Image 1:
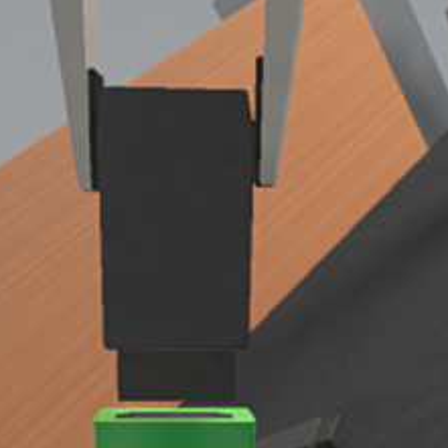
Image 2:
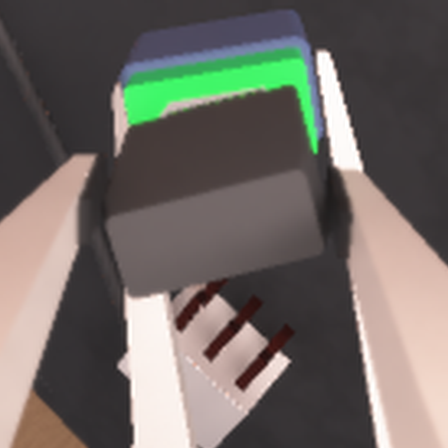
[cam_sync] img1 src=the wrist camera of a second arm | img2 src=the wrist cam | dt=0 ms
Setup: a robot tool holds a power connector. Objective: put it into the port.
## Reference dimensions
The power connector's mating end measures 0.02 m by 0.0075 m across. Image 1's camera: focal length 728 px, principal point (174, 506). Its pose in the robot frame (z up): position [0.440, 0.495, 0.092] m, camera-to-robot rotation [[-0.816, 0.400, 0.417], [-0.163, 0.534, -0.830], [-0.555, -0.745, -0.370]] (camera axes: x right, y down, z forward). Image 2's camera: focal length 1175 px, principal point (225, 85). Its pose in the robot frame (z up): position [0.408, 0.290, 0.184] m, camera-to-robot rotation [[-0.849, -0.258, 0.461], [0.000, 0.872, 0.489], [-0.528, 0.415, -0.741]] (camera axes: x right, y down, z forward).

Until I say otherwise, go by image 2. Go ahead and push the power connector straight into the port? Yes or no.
No. Turn the power connector 5° clockwise, as seen from its back end. Then slide it straight in.
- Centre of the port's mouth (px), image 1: (174, 414)
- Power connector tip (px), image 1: (174, 398)
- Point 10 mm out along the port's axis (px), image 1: (174, 357)
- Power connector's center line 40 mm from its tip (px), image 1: (174, 149)
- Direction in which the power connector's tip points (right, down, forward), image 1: [0.00, 0.96, 0.27]
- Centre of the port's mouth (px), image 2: (221, 120)
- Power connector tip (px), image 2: (220, 124)
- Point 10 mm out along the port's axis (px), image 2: (220, 138)
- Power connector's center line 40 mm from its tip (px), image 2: (216, 212)
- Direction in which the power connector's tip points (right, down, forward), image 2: [0.01, -0.22, 0.98]
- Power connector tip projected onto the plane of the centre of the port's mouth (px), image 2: (221, 119)
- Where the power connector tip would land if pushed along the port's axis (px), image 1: (174, 414)
